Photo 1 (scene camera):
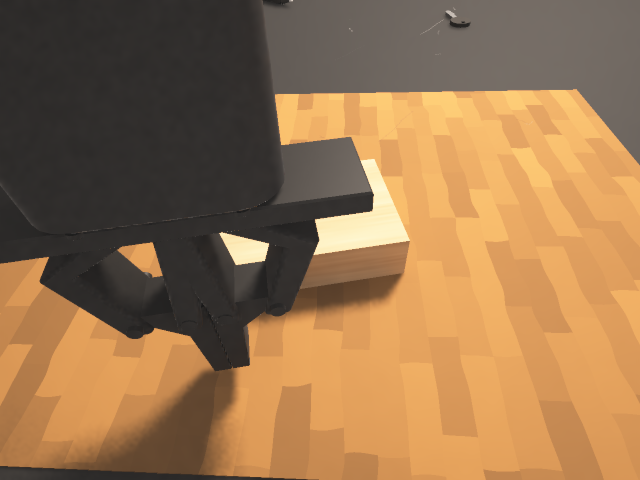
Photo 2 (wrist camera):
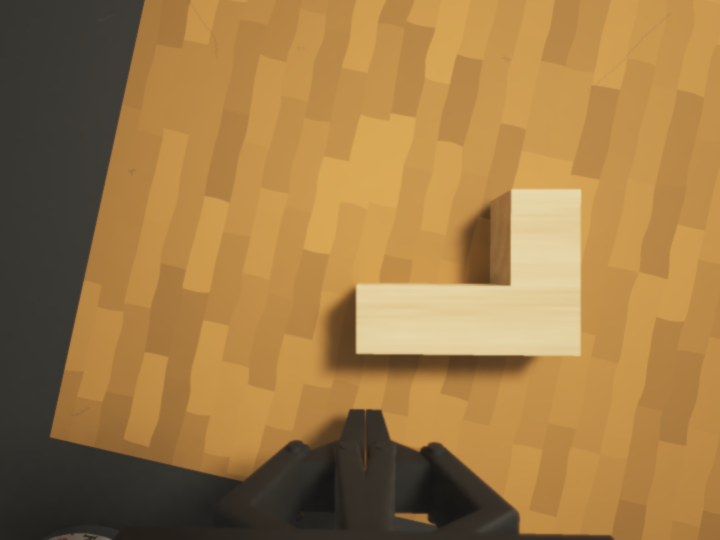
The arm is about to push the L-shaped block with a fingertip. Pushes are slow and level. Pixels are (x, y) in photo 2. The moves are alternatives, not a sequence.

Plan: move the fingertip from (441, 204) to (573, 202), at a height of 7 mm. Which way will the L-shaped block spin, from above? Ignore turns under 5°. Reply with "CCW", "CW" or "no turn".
CW

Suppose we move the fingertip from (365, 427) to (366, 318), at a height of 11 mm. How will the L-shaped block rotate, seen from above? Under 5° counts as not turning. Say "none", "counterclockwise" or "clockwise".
clockwise

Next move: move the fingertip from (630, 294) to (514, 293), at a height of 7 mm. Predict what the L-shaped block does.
It slides along with almost no turn.

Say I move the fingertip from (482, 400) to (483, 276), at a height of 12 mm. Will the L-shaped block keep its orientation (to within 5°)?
Yes

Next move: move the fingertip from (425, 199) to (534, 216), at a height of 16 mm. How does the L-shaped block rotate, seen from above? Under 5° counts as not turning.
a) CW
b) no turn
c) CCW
a

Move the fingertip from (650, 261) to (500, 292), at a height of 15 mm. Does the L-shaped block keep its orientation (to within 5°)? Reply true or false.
true

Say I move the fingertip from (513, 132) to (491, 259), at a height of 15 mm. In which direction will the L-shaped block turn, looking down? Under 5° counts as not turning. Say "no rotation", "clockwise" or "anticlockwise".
no rotation

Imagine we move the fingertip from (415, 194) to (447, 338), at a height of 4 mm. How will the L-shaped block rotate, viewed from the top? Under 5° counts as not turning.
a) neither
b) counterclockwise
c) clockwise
b

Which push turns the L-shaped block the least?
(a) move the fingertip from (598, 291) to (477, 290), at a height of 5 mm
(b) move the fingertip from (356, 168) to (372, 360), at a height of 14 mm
(a)
